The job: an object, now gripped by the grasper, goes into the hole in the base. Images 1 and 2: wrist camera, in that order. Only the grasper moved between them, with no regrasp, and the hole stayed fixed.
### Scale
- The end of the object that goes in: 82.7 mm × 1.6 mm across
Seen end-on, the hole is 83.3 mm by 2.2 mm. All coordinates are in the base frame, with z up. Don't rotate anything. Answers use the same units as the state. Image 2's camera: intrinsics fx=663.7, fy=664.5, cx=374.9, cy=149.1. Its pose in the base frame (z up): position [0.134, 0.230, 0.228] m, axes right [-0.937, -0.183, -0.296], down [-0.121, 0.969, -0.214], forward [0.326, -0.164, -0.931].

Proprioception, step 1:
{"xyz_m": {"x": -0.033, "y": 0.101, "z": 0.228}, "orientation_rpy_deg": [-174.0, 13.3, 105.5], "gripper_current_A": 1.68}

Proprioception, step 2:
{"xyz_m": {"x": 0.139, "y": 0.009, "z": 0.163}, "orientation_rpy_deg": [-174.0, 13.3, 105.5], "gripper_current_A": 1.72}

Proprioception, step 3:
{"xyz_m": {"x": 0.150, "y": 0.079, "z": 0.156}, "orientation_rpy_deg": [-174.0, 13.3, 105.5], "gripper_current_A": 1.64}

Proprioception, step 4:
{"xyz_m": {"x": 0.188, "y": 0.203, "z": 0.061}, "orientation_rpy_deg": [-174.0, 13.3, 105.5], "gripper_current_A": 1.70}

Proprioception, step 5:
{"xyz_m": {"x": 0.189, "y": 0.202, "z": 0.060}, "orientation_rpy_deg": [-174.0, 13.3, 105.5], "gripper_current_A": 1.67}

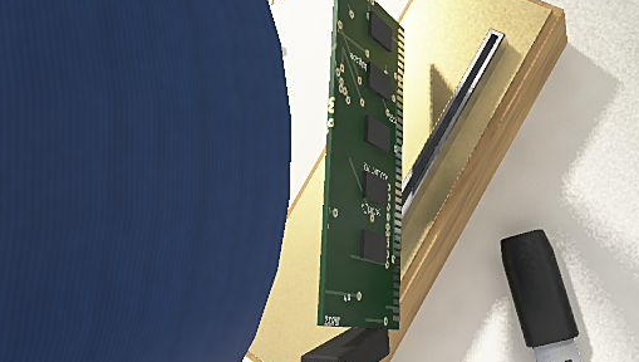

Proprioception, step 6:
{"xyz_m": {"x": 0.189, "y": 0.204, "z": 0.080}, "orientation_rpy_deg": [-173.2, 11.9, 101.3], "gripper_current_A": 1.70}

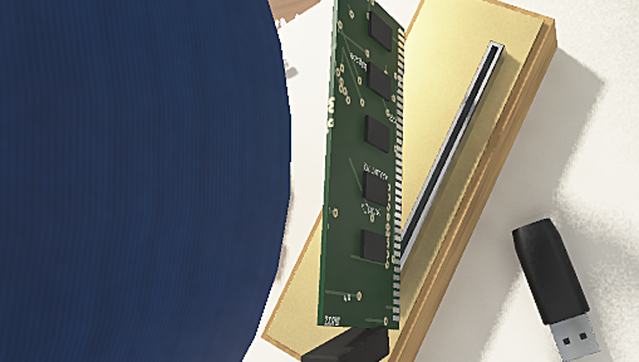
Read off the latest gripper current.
1.70 A

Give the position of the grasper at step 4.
{"x": 0.188, "y": 0.203, "z": 0.061}

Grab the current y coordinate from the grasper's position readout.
0.204

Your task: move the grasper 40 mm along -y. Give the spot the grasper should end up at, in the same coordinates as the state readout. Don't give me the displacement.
{"x": 0.189, "y": 0.164, "z": 0.080}
